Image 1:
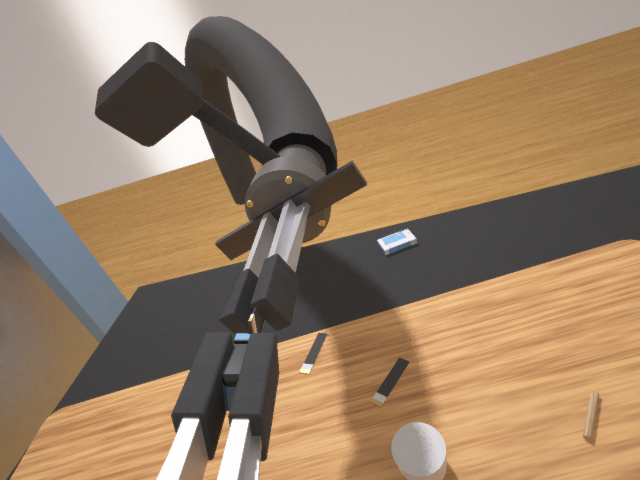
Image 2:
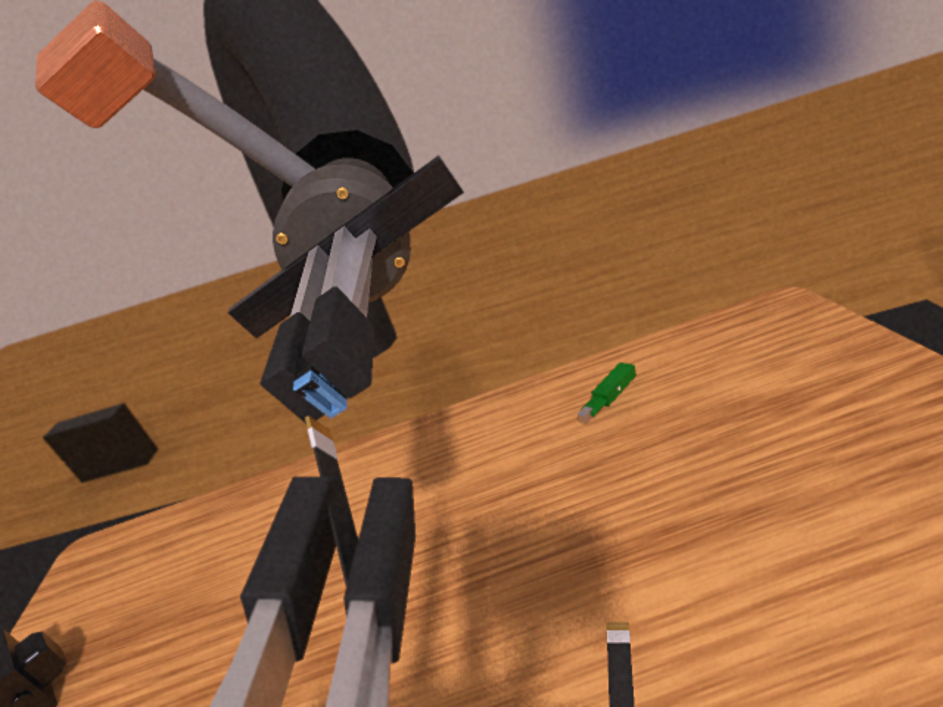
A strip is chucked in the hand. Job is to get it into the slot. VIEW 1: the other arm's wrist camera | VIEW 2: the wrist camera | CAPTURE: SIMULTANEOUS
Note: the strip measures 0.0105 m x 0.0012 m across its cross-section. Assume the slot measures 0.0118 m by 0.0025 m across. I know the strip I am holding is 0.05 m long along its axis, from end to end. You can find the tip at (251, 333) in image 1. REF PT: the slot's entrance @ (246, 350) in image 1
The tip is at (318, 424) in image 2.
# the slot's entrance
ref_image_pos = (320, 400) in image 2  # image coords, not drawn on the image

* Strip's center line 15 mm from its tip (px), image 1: (255, 321)
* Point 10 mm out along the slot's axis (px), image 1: (251, 334)
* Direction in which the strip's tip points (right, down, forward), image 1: [0.05, 0.10, -0.99]
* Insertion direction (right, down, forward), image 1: [-0.02, 0.36, -0.93]
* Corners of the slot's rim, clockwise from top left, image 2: (303, 390), (309, 386), (337, 408), (331, 413)
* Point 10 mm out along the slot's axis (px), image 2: (319, 424)
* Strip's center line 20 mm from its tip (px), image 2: (333, 485)
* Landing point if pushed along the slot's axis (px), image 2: (319, 399)
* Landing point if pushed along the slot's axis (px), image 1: (246, 349)

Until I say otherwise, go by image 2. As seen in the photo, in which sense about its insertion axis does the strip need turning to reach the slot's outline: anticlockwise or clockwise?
anticlockwise

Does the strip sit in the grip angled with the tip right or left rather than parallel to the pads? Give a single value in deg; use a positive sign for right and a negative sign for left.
-22

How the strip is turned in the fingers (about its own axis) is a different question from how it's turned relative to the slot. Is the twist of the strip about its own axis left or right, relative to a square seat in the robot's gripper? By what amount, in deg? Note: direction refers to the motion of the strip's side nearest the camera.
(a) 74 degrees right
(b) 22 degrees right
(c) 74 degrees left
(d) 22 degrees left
d

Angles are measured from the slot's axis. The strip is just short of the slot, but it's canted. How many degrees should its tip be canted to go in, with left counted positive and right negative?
-13°

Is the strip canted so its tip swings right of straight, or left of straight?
Left

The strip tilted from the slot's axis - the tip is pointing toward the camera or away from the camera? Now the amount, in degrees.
8 degrees toward

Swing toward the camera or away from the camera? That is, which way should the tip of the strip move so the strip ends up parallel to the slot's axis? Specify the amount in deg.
8 degrees away

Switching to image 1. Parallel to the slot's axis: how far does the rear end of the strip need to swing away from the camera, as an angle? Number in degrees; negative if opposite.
-16

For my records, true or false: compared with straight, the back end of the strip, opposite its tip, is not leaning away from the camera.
False
